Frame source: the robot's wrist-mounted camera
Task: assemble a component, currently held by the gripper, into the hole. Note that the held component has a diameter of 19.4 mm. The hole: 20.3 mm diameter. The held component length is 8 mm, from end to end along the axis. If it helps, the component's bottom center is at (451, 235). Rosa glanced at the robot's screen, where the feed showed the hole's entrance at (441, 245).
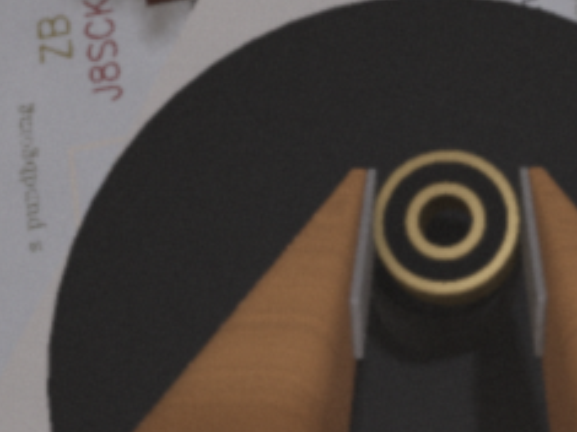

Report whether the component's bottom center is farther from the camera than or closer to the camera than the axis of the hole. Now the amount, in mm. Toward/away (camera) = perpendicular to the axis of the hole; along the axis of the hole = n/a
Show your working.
Bottom at (451, 235), hole at (441, 245)
Gap along the axis ≈ 11.7 mm
Pushed straight in, it lands at (452, 258)
Its miss has a component of 14.0 px closer to the camera
Scale that way ≈ 6.47 px/mm
Offset = 14.0 / 6.47 = 2.2 mm
=> 2.2 mm closer
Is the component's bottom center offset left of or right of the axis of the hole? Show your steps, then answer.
Bottom at (451, 235), hole at (441, 245)
Gap along the axis ≈ 11.7 mm
Pushed straight in, it lands at (452, 258)
Its miss has a component of 10.5 px right
Scale that way ≈ 6.73 px/mm
Offset = 10.5 / 6.73 = 1.6 mm
=> Right
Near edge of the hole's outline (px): (446, 311)
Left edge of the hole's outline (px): (373, 251)
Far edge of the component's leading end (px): (444, 168)
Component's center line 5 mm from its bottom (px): (447, 226)
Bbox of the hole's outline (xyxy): [373, 181, 508, 311]
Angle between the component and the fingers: 47 deg
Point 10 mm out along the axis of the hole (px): (438, 224)
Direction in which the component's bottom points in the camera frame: [0.07, 0.30, 0.95]
